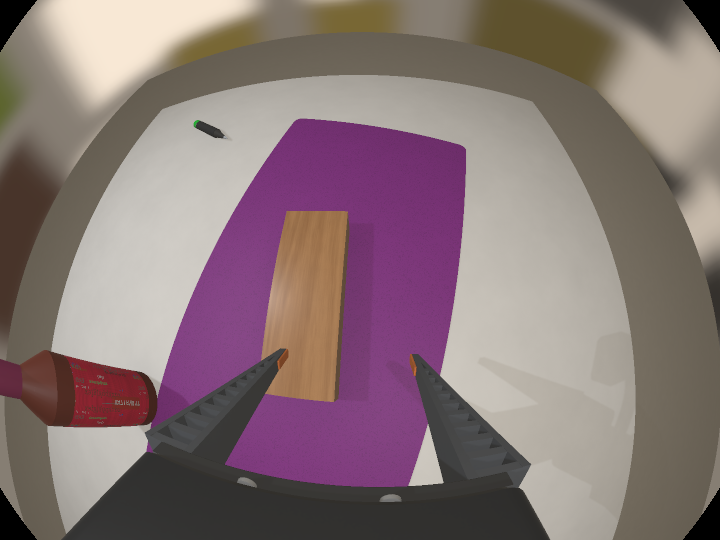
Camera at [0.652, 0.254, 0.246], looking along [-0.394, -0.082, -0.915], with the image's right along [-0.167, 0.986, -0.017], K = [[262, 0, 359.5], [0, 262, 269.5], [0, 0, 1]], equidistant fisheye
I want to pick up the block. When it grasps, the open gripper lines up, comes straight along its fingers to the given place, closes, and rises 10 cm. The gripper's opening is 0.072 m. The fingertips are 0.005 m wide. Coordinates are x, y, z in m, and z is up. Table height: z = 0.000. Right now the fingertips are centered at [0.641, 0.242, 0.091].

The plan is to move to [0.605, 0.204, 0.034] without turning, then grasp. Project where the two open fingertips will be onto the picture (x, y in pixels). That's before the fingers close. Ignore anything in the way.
[275, 310] and [357, 314]

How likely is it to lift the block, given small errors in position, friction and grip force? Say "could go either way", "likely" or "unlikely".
unlikely
